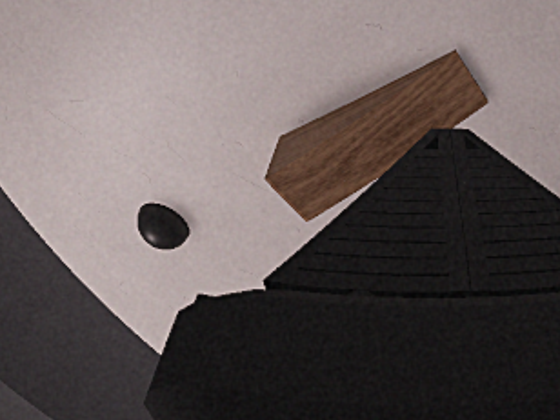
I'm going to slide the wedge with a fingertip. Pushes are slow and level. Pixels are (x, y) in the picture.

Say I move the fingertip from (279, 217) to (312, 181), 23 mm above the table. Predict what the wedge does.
It slides along with almost no turn.
